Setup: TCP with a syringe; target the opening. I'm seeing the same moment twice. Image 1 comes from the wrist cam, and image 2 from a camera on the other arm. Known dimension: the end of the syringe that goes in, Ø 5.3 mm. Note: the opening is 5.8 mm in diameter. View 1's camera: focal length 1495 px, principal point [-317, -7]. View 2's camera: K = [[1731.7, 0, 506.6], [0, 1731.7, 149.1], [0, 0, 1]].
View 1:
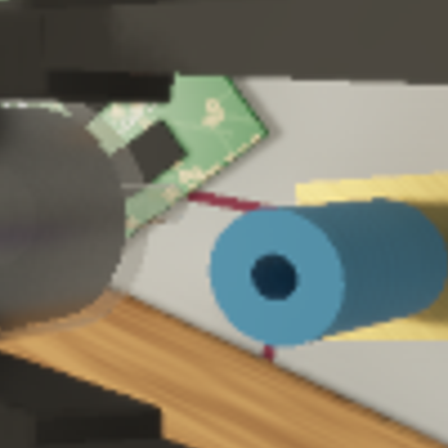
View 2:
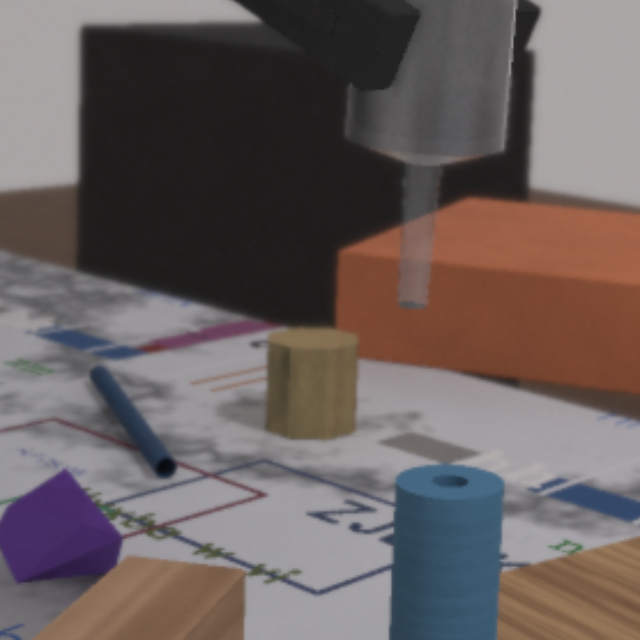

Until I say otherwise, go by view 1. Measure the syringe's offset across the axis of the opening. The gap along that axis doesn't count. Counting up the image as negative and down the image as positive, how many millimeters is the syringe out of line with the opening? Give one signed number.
-10 mm
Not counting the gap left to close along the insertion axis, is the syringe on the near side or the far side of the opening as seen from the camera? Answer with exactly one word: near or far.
near
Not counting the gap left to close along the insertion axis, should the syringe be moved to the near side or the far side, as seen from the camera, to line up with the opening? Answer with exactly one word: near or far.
far
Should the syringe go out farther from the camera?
Yes
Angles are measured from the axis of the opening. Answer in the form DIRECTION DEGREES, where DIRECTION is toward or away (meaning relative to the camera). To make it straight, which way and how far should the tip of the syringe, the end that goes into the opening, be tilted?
away 2.6
